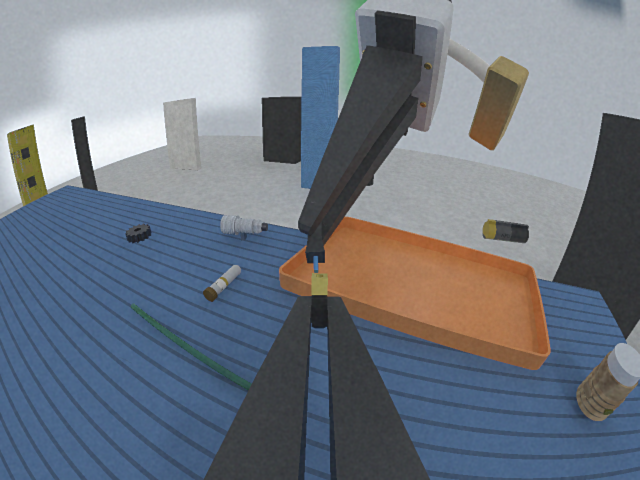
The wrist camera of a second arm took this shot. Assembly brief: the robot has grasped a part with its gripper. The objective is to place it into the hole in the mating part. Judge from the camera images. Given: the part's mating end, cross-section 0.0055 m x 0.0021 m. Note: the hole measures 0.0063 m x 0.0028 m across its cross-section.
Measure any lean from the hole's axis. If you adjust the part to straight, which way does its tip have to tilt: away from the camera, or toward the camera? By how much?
Away from the camera, 27.3 degrees
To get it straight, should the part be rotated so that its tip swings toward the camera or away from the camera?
Away from the camera
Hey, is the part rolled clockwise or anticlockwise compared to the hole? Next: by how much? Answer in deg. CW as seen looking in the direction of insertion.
Hard to tell from this view: probably between 18.0° clockwise and 21.0° anticlockwise. I'd look again from closer, or from another side.
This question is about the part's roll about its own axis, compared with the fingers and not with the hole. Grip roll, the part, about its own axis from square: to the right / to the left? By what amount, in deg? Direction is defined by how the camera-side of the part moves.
Can't tell exactly from this view: somewhere between 2.0° left and 36.0° right. A closer look or another angle would help.
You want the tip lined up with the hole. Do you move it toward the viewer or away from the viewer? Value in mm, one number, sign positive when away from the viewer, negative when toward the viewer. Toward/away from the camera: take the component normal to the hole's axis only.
-2.7
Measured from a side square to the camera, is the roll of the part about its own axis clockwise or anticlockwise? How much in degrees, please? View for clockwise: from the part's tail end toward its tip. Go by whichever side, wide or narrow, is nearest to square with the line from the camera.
Hard to tell from this view: probably between 23.0° clockwise and 15.0° anticlockwise. I'd look again from closer, or from another side.
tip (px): x=316, y=271
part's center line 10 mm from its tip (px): x=315, y=250
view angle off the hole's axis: 77.9°
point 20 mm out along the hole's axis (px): x=320, y=230
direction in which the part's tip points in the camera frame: [0.04, 0.92, -0.38]
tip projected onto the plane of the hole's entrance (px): x=316, y=274
